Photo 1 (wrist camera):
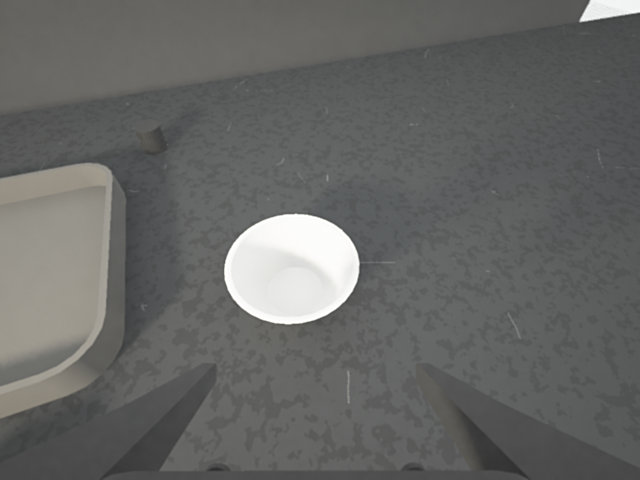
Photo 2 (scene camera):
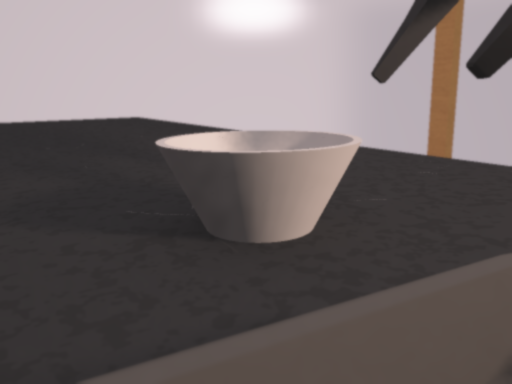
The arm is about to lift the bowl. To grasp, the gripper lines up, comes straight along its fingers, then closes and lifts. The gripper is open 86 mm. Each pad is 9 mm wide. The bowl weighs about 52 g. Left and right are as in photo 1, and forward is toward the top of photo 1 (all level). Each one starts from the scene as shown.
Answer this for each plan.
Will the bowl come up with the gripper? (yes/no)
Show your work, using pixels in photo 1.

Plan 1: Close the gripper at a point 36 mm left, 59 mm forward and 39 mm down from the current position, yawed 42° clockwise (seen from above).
Open fingertips: (220, 260) and (310, 340)
Their height above the table: 25 mm
Way in: clear.
The fingers overlap it by 21 mm from their tips.
They meet a corner or a slope.
That's too steep for friction to hold.
Answer: no

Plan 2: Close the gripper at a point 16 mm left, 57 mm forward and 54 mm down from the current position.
Open fingertips: (229, 311) and (357, 311)
Their height above the table: 10 mm
Way in: clear.
The fingers overlap it by 36 mm from their tips.
They meet a corner or a slope.
That's too steep for friction to hold.
Answer: no
